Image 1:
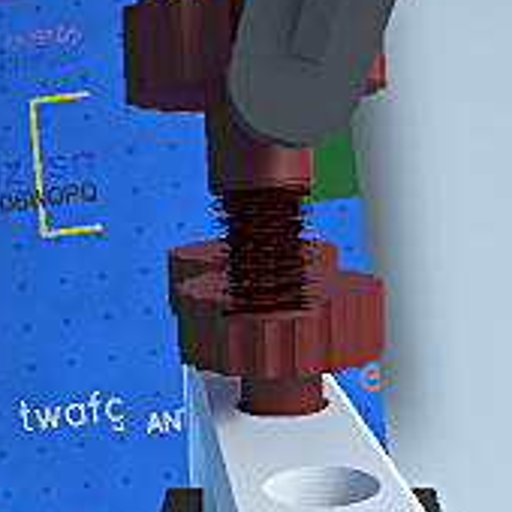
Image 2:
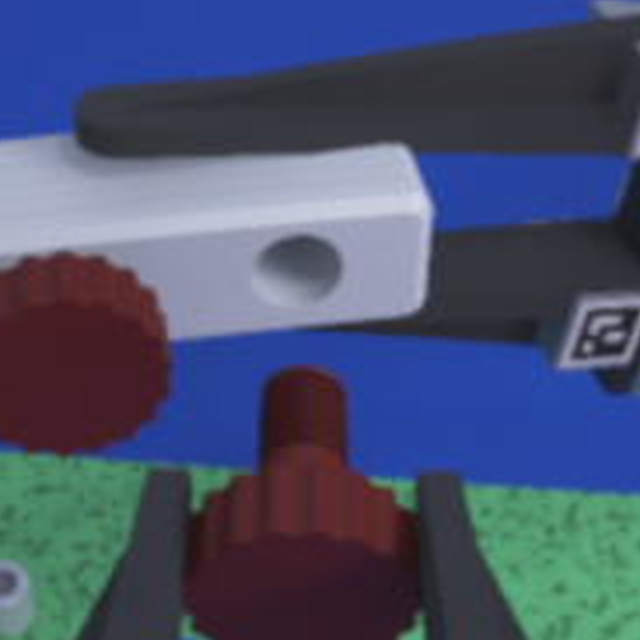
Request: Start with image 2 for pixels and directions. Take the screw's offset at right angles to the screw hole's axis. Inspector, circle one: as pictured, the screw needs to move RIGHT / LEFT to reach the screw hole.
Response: Right
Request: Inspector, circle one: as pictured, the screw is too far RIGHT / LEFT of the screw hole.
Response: Left
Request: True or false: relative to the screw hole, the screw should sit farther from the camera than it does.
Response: False
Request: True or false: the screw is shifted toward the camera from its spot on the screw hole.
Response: False
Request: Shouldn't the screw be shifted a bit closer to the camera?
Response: Yes
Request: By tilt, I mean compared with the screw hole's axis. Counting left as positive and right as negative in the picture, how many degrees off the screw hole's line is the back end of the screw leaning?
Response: 9.6°
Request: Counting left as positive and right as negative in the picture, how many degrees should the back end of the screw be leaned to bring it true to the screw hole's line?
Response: -9.6°
